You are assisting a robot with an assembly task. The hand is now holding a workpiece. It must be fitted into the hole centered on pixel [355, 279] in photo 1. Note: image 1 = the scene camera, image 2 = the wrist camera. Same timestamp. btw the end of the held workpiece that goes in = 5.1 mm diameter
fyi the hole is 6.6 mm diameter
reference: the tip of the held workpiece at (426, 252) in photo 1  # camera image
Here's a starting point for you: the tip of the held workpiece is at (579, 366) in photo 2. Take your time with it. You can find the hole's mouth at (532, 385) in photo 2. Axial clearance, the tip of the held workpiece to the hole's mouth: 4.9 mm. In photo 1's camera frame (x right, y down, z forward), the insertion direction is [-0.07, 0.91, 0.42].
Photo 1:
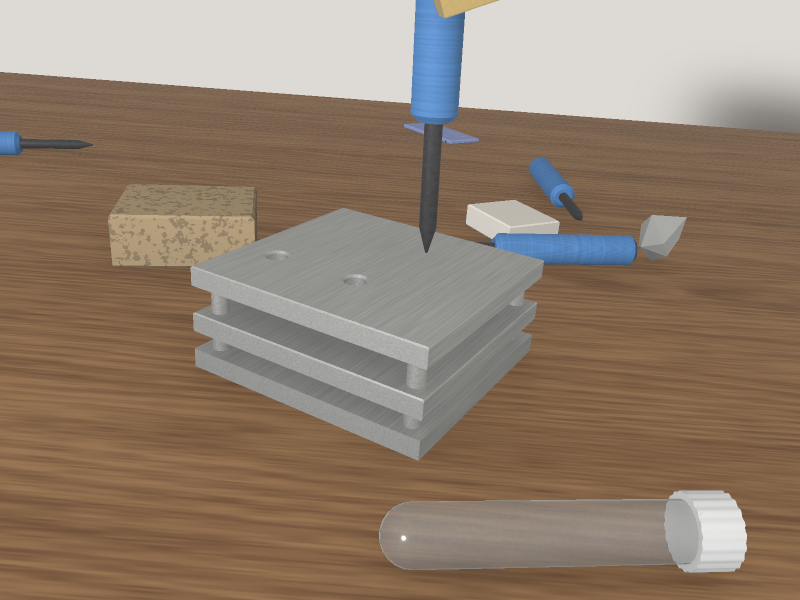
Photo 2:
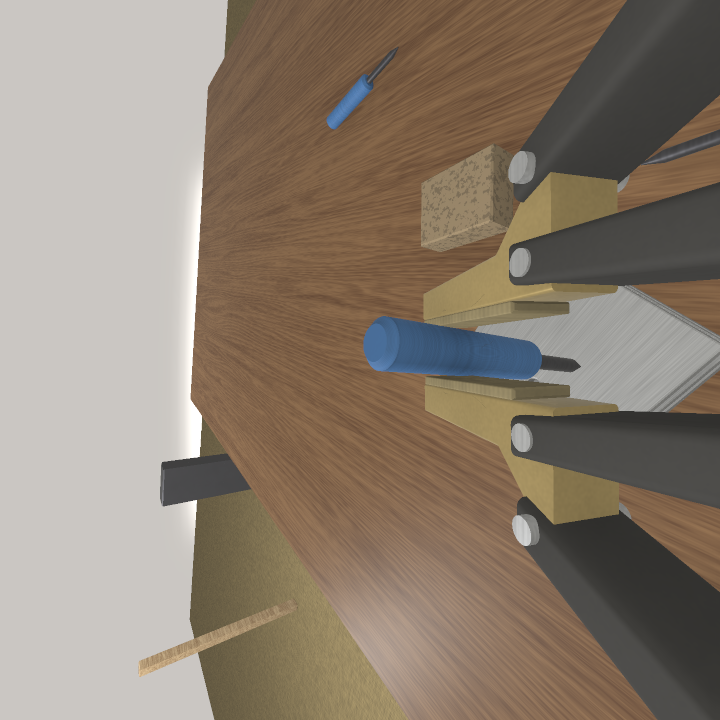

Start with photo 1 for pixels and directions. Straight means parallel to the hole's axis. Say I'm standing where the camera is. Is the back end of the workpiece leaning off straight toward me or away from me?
Away

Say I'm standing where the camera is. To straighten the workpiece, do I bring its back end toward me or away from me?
Toward

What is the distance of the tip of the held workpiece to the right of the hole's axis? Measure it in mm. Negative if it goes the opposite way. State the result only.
20

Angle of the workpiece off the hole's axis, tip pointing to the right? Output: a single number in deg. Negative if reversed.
2

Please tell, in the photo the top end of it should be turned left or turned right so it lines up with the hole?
right

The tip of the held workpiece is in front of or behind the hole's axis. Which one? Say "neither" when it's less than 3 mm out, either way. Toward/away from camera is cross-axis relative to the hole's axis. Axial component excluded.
Behind

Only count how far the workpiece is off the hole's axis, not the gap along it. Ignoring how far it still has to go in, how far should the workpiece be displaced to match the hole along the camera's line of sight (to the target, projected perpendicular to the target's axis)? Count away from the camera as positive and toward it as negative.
-12 mm
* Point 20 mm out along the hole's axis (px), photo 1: (358, 211)
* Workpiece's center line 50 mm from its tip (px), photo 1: (436, 73)
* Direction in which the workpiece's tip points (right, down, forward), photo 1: [-0.04, 0.93, 0.37]
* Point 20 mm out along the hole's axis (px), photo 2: (506, 386)
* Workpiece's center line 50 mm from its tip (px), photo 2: (503, 357)
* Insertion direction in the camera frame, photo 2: [0.81, 0.01, 0.58]
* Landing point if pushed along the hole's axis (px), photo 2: (585, 366)
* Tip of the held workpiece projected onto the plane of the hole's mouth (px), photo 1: (424, 267)

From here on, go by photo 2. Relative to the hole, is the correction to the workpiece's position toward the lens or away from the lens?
Away from the lens

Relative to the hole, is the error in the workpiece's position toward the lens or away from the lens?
Toward the lens
